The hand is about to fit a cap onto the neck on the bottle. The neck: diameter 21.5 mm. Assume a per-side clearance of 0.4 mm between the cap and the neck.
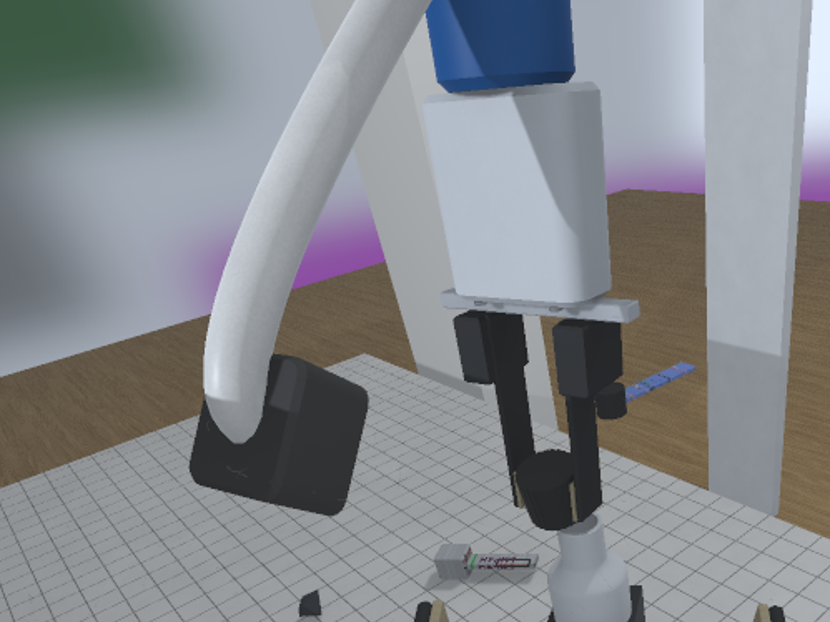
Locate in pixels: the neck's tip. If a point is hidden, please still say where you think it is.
(578, 522)
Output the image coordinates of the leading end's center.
(559, 509)
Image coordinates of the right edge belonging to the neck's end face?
(600, 518)
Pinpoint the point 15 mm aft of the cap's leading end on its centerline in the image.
(550, 484)
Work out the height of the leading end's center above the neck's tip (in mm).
5.6 mm
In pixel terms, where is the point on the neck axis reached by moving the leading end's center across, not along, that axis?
(577, 512)
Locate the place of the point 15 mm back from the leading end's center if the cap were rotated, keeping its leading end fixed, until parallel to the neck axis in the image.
(554, 480)
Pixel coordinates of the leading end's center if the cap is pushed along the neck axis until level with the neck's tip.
(560, 519)
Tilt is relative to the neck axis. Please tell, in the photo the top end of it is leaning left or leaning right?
left
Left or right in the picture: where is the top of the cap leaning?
Left
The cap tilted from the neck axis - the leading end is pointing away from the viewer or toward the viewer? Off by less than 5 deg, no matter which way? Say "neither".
Away
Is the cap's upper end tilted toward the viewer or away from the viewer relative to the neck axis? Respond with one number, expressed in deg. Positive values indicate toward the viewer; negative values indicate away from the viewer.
+9.5
